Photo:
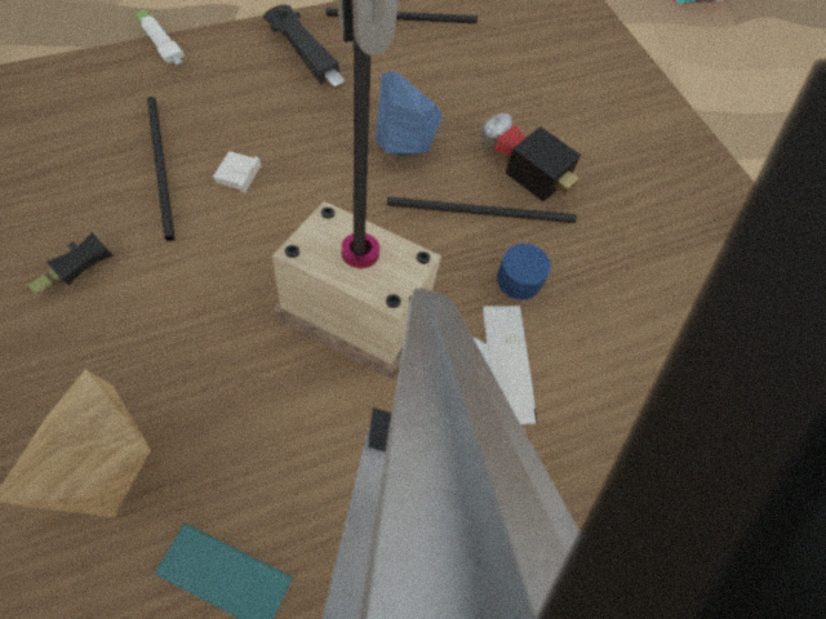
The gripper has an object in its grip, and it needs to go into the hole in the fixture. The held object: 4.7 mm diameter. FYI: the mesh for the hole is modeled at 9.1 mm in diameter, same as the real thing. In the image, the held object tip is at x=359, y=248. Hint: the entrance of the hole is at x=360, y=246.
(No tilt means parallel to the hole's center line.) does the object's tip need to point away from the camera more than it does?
yes
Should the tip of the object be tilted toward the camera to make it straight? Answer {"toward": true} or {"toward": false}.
{"toward": false}
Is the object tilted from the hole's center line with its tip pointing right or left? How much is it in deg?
1° right
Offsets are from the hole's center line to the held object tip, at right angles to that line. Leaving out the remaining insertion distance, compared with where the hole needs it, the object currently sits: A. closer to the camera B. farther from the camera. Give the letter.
A
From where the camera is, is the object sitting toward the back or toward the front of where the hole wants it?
front
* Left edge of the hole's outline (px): x=349, y=245
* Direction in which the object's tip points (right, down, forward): [-0.10, 0.60, 0.79]
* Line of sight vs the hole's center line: 42°
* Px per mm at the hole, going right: 2.6
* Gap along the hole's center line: 1.2 mm
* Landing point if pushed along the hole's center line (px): x=359, y=251
